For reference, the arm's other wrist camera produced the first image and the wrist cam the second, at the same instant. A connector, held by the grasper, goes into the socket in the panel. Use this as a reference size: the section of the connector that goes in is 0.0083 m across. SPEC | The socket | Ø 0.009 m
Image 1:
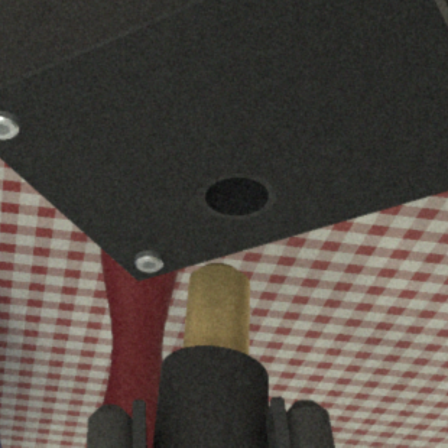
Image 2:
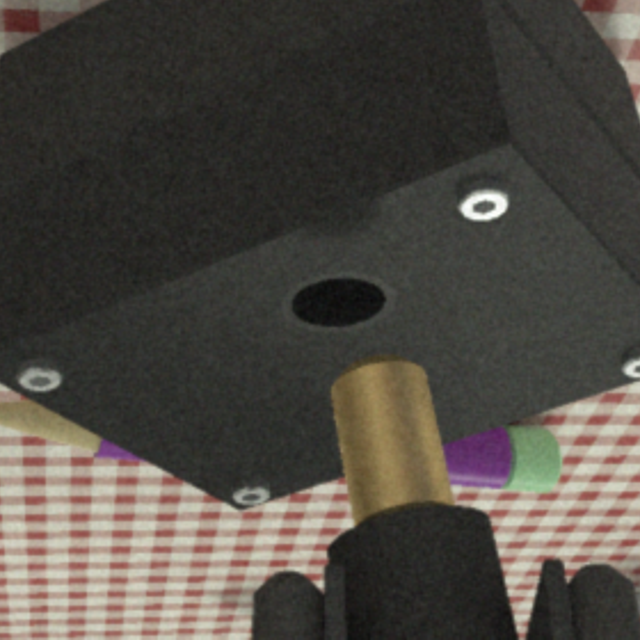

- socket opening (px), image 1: (236, 196)
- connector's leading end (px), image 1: (219, 275)
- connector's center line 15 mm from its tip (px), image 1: (213, 382)
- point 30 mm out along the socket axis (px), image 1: (252, 416)
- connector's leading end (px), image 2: (375, 369)
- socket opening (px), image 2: (338, 302)
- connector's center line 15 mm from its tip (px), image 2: (411, 550)
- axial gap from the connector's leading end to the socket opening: 9 mm
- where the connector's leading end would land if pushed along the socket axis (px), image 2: (365, 273)
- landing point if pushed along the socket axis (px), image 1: (217, 216)

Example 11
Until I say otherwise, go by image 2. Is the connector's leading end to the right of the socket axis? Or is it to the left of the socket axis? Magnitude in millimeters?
3 mm right

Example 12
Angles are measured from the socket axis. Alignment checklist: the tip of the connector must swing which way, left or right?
right

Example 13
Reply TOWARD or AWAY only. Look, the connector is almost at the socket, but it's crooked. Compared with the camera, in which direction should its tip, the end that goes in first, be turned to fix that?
AWAY

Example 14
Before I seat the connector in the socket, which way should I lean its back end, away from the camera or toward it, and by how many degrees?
Toward the camera, by 3 degrees.

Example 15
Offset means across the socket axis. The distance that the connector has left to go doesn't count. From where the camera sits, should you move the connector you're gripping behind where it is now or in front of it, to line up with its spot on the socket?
Behind

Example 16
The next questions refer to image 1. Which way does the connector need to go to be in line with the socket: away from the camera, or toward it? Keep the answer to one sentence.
It needs to go toward the camera.

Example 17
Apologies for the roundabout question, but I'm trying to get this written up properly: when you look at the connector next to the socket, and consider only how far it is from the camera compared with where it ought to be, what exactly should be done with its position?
Move it closer to the camera

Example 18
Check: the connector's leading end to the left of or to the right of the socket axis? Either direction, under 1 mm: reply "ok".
left

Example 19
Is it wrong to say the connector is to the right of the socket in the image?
Yes
